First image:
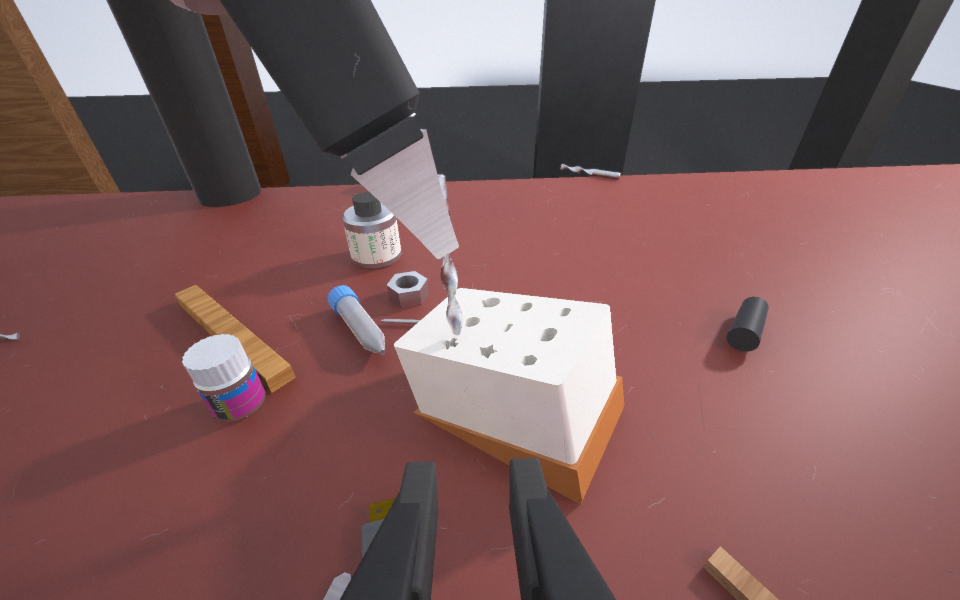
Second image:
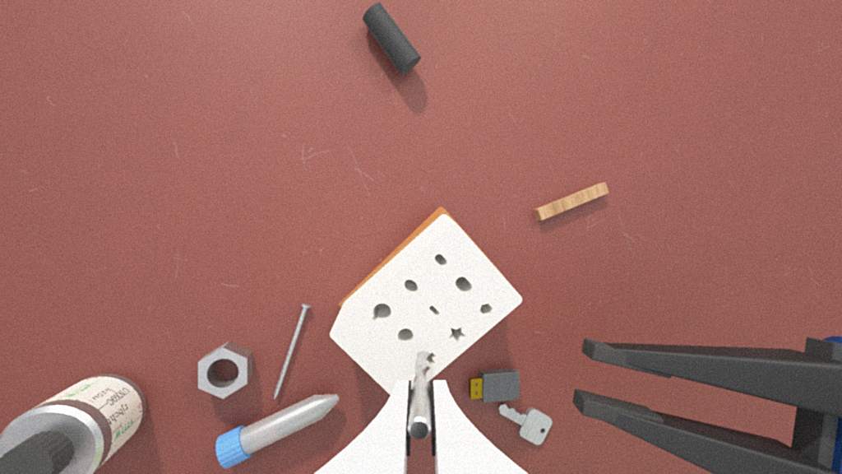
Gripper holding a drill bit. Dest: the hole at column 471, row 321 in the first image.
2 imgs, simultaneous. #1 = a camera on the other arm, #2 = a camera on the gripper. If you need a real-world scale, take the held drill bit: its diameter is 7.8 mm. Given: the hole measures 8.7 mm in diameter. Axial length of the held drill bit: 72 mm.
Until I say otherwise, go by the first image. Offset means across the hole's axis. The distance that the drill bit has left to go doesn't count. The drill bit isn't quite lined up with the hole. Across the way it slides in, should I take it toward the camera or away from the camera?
away
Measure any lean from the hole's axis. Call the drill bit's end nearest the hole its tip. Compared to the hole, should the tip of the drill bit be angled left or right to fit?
Right.
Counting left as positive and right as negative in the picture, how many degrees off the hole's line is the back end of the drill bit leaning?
-8°
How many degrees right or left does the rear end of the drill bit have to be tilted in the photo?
8° left.
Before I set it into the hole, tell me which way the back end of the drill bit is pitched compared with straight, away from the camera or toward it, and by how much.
Away from the camera by 5°
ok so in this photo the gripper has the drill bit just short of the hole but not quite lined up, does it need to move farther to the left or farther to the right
farther to the right
